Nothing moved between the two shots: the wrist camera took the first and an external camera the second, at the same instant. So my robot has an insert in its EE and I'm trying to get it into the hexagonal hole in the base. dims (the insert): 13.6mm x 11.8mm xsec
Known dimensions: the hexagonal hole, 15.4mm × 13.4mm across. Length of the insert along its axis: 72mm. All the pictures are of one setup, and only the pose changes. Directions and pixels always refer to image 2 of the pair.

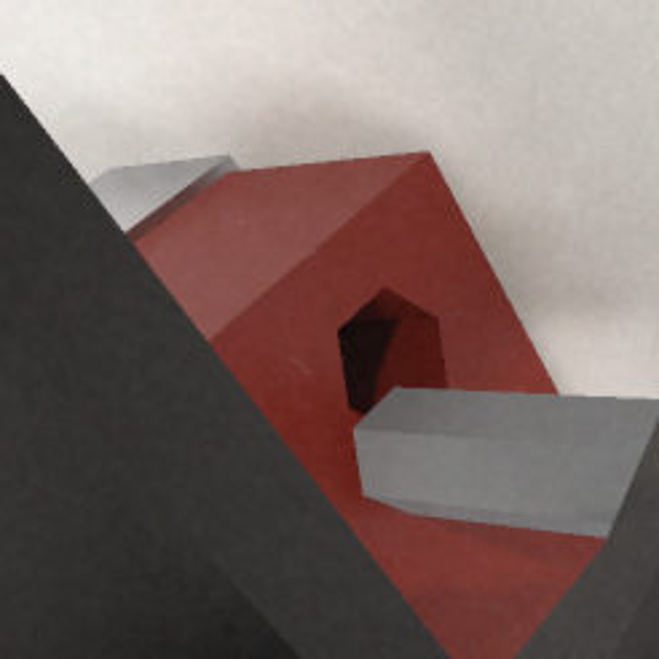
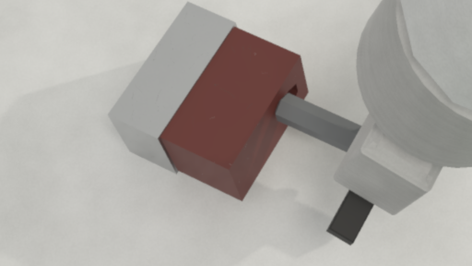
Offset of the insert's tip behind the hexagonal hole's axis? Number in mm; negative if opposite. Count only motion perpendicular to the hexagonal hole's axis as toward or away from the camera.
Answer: -8
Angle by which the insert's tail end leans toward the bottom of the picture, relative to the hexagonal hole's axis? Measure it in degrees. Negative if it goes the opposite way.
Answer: 0
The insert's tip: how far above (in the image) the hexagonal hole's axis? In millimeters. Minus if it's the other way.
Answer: -4
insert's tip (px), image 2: [281, 106]
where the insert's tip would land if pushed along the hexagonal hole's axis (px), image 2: [280, 105]
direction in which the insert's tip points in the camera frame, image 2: [-0.90, -0.38, 0.22]

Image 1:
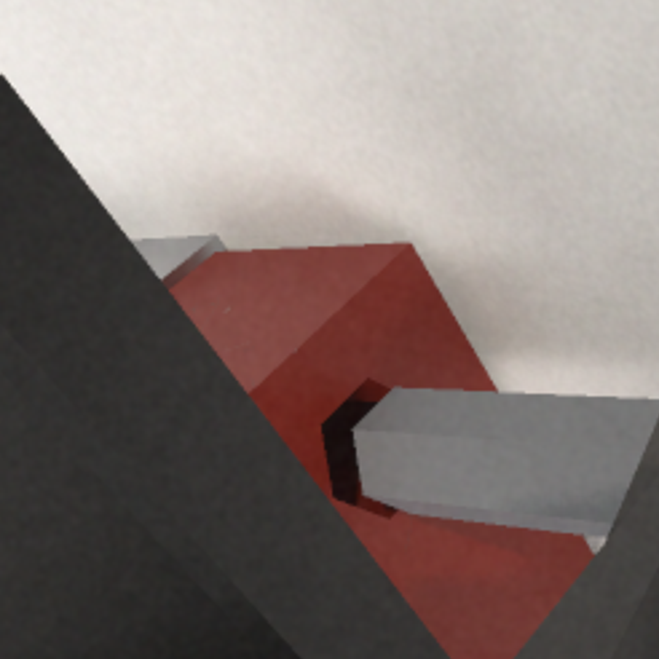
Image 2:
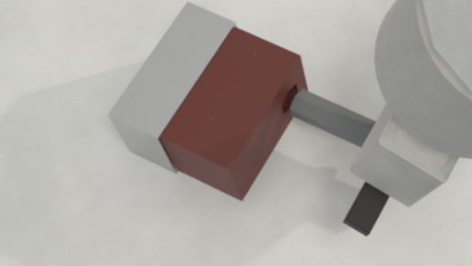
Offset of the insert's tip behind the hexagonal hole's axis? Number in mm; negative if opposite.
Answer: 0
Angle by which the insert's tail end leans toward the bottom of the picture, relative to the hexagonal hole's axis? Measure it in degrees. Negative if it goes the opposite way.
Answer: 0
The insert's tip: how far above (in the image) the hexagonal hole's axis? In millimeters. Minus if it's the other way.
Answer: 0
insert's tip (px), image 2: [295, 101]
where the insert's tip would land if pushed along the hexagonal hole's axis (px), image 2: [289, 99]
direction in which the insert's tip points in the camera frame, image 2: [-0.90, -0.38, 0.22]

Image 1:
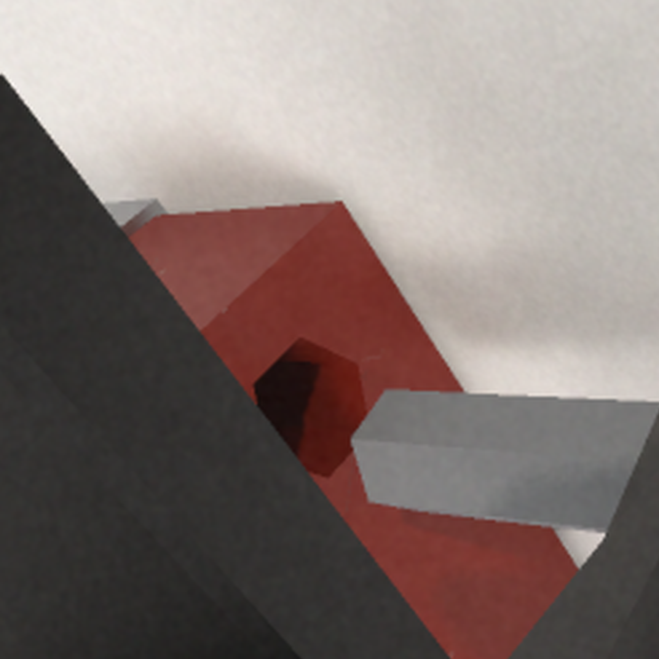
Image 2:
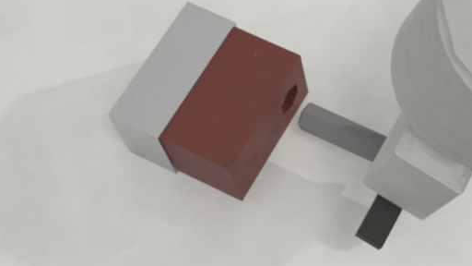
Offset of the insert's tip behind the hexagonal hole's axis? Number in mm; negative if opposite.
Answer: -2
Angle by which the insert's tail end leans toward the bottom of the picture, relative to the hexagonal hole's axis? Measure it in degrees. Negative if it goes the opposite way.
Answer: 0
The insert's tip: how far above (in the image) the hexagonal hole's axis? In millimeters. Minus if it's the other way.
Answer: -4
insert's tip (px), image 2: [304, 115]
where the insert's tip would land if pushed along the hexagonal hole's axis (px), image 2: [284, 106]
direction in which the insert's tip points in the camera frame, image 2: [-0.90, -0.38, 0.22]

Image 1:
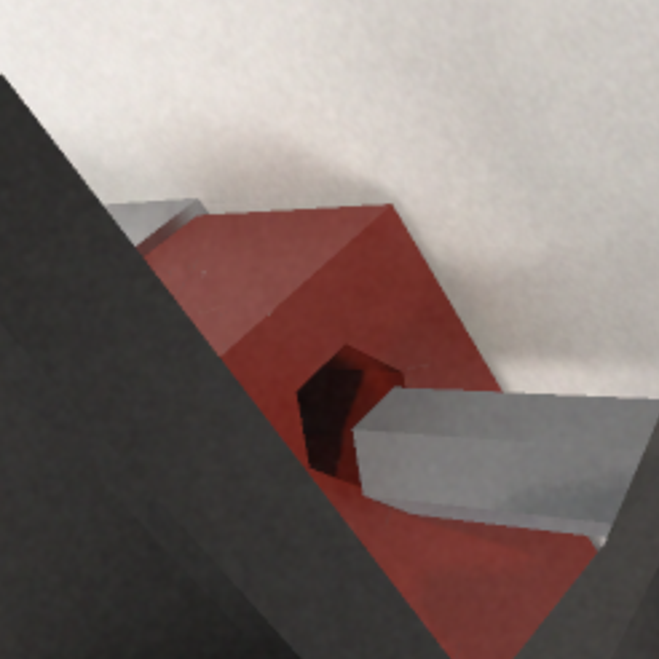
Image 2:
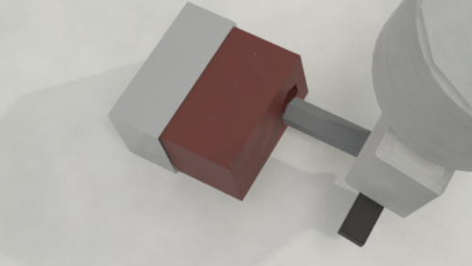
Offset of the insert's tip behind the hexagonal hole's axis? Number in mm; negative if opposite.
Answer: -1
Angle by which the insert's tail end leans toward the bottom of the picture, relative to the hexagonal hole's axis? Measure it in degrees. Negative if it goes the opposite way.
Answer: 0
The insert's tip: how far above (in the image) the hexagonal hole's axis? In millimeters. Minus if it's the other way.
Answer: -5
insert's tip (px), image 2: [288, 109]
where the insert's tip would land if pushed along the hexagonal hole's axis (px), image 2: [284, 107]
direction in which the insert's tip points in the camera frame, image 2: [-0.90, -0.38, 0.21]

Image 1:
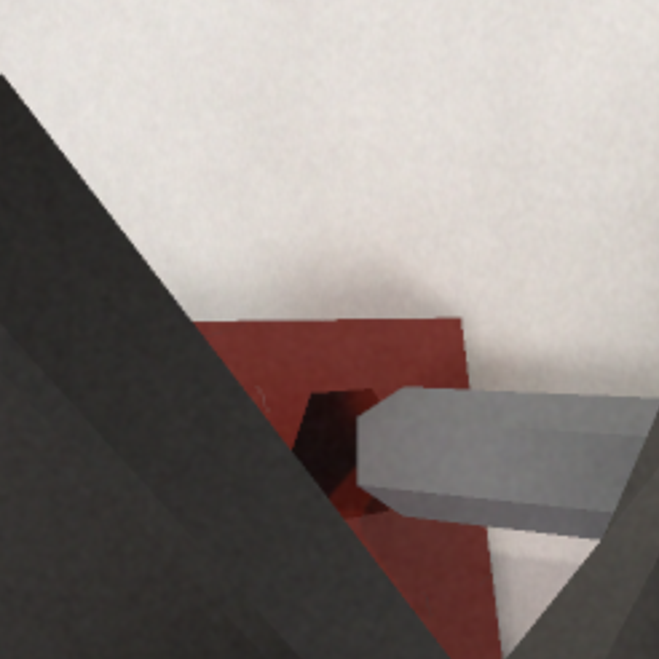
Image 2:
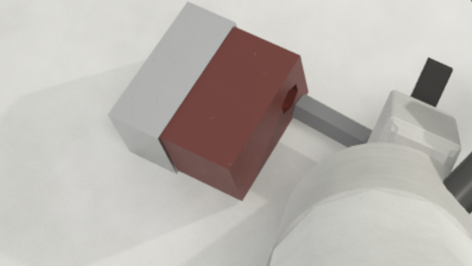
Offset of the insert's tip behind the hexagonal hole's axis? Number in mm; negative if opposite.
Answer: 2
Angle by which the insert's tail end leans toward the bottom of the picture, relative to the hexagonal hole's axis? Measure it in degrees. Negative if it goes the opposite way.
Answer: 4
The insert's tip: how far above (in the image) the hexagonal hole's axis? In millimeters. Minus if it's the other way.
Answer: -1
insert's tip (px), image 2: [298, 105]
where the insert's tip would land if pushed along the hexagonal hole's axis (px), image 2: [290, 101]
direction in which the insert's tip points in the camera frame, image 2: [-0.87, -0.43, 0.25]
